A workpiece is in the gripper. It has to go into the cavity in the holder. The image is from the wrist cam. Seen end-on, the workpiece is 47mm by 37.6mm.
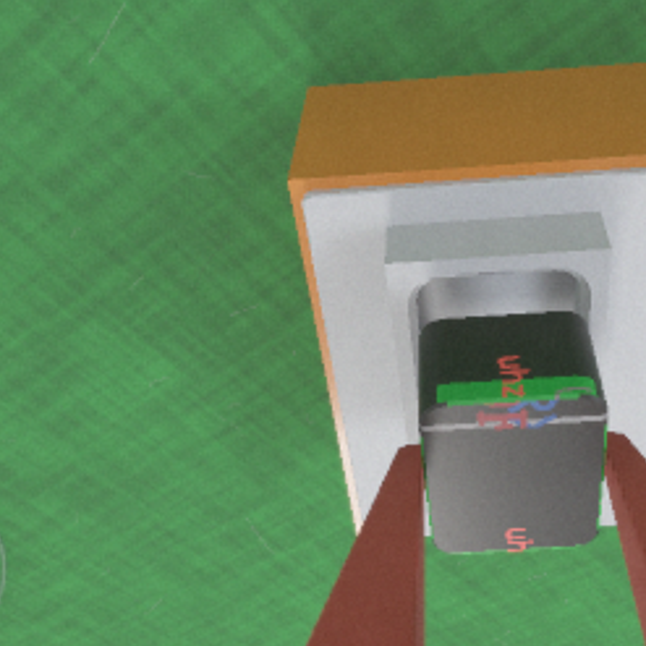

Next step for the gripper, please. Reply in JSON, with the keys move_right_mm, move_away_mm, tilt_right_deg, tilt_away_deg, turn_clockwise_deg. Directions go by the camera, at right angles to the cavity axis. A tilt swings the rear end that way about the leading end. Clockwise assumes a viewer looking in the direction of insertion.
{"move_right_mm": 0.0, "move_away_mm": -0.2, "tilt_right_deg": 0, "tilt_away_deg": 0, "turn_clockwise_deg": 0}
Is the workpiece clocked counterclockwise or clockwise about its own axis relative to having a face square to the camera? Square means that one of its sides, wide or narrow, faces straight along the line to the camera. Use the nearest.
Clockwise
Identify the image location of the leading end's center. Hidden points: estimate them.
(504,393)
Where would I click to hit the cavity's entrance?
(500,359)
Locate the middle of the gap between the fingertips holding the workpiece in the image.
(510,445)
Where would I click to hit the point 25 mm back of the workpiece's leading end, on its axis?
(513,472)
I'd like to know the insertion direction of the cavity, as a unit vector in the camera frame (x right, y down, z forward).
[-0.02, -0.65, 0.76]
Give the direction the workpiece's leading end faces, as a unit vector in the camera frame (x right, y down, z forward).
[-0.02, -0.65, 0.76]
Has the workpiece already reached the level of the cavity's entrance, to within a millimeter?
No
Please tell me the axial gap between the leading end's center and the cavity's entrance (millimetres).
12.2 mm
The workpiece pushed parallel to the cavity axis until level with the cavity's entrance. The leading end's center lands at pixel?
(500,360)
